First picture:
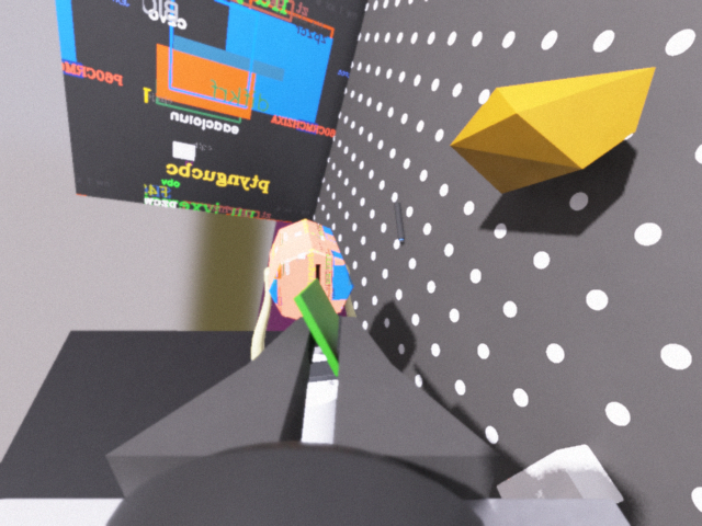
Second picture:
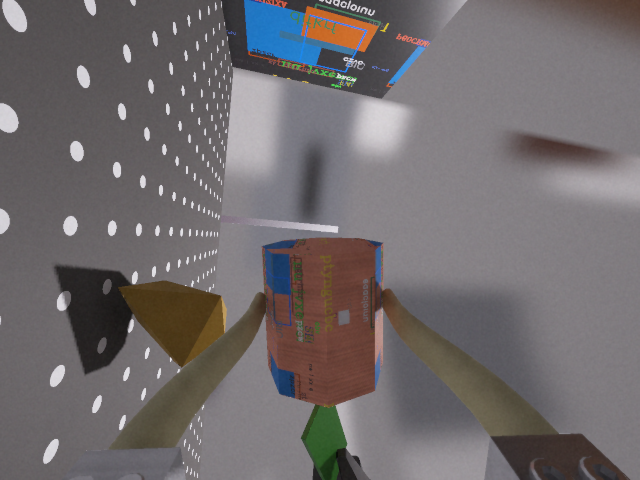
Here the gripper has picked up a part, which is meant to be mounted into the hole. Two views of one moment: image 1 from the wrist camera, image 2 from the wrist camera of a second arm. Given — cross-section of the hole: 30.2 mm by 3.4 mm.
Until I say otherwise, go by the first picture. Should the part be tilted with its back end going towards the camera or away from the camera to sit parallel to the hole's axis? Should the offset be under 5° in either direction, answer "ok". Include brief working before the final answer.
If it were straight, the part would be seen about 33° from end-on
It's seen about 8° from end-on
Its back end leans 33 - 8 = 25° towards the camera, so its tip points away from the camera
Answer: away
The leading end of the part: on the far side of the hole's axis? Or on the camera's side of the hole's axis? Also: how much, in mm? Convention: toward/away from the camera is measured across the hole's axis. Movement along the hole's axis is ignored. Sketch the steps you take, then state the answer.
The first picture: tip at (327, 301), hole at (317, 284)
The second picture: tip at (315, 409), hole at (318, 362)
Let g be the gap along the axis, d the offset away from the first picture's camera, and s the offset to the right in the first picture
s ≈ 3.4 mm
In the first picture it looks 10.5 mm out along the axis: 0.5 g + 0.87 d - 0.01 s = 10.5
In the second picture it looks 22.6 mm out along the axis: 0.84 g + 0.52 d - 0.12 s = 22.6
Solving: g = 30.9 mm, d = -5.6 mm
Answer: camera's side, 5.6 mm
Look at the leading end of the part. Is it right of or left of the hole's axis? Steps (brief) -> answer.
Tip at (327, 301), hole at (317, 284)
Gap along the axis ≈ 30.5 mm
Pushed straight in, it lands at (321, 276)
Its miss has a component of 5.3 px right
Scale that way ≈ 1.55 px/mm
Offset = 5.3 / 1.55 = 3.4 mm
Answer: right
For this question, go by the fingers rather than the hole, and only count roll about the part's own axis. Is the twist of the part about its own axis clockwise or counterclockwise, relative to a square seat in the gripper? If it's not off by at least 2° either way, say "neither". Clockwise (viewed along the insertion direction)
counterclockwise
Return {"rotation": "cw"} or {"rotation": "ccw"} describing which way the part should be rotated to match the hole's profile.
{"rotation": "cw"}
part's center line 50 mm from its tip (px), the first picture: (323, 318)
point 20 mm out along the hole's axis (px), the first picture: (321, 301)
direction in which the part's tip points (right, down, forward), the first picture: [-0.03, -0.02, 1.00]
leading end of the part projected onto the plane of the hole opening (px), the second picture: (314, 356)
